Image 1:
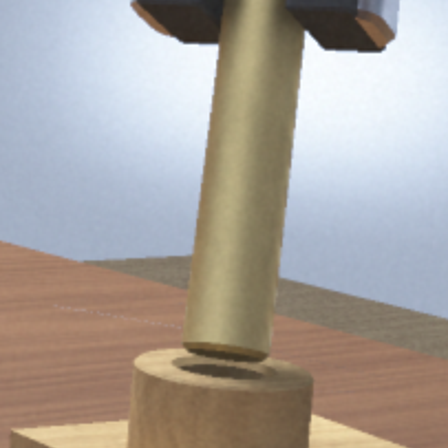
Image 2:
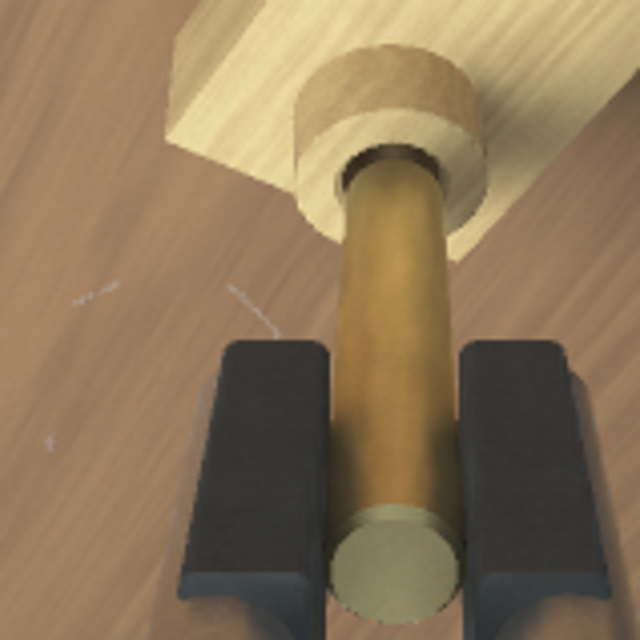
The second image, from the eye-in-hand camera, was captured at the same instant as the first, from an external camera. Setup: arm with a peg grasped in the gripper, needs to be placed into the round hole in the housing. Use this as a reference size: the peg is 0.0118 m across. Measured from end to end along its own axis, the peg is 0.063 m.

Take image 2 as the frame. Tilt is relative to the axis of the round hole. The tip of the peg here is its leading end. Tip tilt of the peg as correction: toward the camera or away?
As correction, the tip should be tilted 17.4° toward the camera.
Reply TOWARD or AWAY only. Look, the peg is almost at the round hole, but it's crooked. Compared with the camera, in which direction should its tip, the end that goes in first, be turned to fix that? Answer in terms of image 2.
TOWARD
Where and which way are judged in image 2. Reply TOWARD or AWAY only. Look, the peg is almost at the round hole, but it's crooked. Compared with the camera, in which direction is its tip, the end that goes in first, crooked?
AWAY
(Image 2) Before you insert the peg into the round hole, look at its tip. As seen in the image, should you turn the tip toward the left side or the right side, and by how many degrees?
The left side, 2.1 degrees
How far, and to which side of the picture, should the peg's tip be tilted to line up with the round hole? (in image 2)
2.1° to the left
